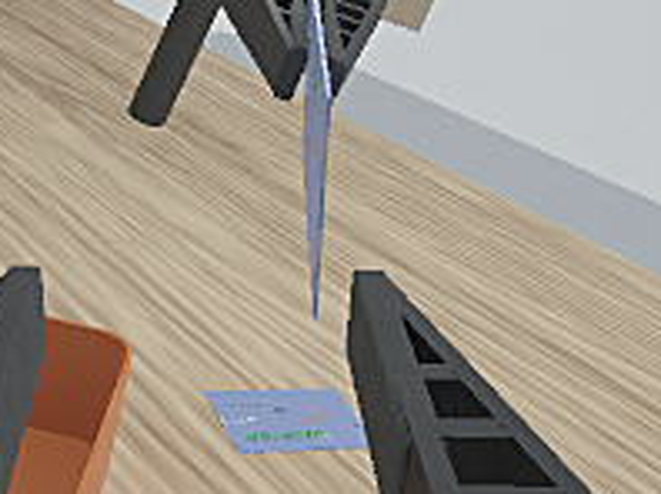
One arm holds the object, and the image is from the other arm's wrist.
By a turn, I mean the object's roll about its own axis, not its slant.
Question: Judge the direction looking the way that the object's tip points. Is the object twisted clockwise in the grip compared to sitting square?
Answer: yes

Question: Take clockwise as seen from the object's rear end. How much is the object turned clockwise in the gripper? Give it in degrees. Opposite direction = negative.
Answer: 18.8

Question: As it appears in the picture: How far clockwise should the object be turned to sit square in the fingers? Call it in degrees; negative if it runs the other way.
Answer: 18.8
